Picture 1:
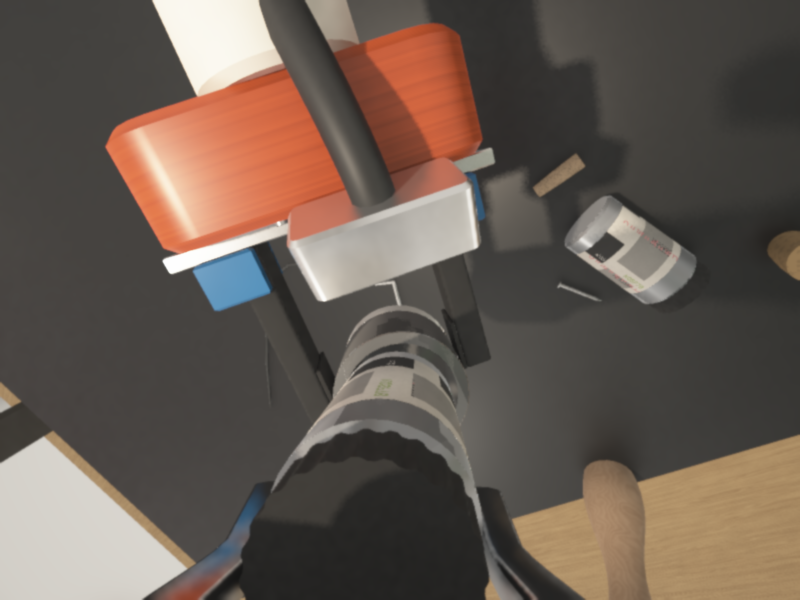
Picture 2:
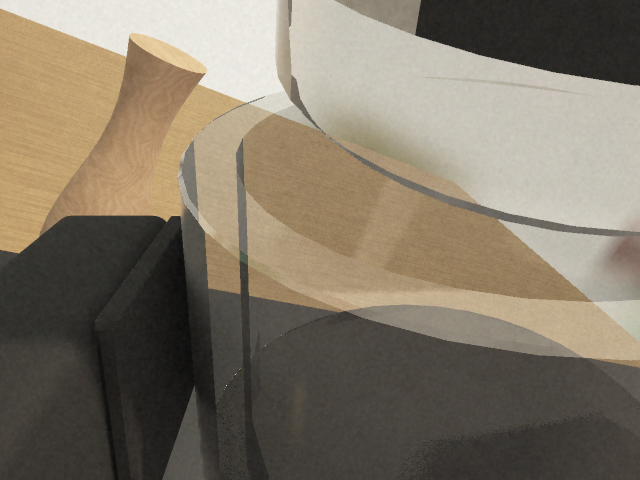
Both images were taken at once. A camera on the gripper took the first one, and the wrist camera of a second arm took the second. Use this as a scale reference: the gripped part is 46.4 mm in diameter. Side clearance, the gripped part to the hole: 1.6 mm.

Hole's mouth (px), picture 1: [402, 397]
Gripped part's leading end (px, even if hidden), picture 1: [397, 405]
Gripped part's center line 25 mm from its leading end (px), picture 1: [392, 430]
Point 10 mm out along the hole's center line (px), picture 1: [403, 408]
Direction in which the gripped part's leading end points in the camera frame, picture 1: [0.04, -0.04, 1.00]
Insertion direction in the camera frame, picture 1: [-0.06, -0.19, 0.98]
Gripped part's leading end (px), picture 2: [525, 92]
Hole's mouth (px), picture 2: [489, 157]
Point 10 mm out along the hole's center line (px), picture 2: [507, 54]
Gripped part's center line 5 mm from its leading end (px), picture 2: [540, 40]
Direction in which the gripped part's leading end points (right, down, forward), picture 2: [-0.08, 0.78, 0.62]
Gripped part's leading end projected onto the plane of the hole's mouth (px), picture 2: [512, 159]
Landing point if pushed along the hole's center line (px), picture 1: [397, 398]
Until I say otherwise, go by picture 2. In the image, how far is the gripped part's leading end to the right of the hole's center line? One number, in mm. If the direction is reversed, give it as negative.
2.2
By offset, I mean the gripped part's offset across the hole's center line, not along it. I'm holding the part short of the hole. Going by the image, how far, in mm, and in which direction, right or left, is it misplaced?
2.2 mm, right
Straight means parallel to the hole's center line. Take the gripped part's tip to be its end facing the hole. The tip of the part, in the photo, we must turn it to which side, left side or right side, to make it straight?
right
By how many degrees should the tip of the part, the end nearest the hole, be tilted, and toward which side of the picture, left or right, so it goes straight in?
5.3° to the right
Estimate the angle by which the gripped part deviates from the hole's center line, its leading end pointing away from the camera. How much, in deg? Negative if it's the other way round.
8.8
